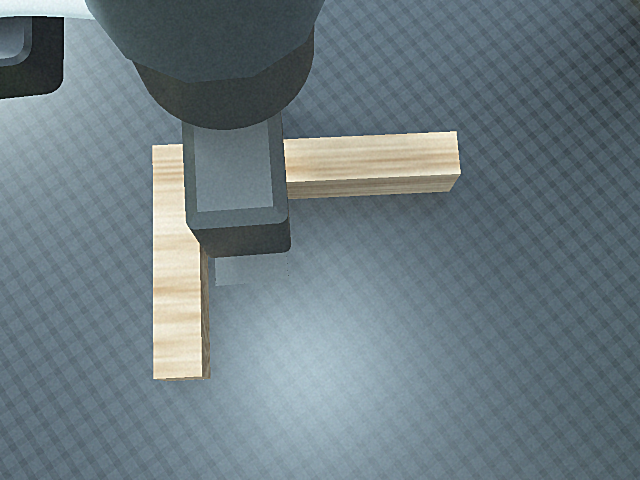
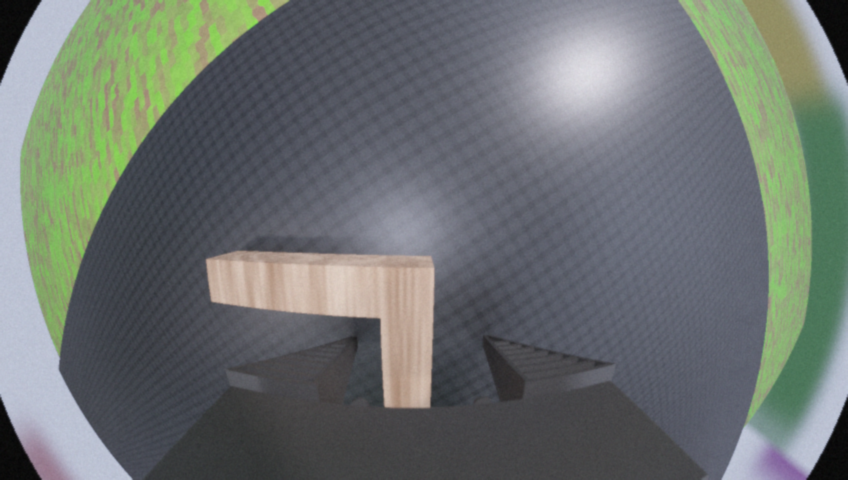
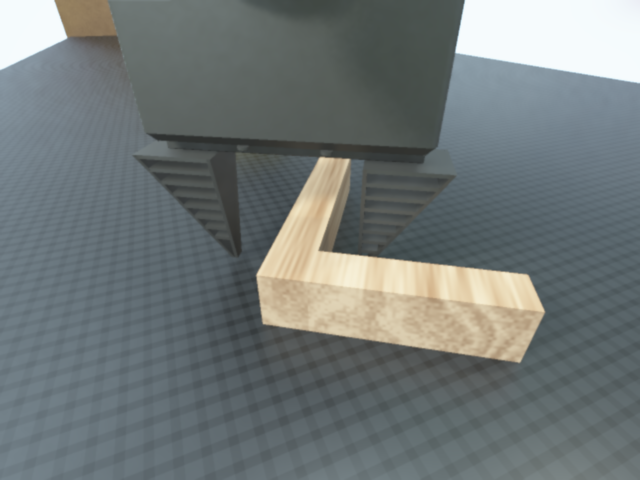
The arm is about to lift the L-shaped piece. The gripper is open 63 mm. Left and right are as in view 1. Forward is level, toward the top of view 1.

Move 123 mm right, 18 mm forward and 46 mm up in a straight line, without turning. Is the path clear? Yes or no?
Yes
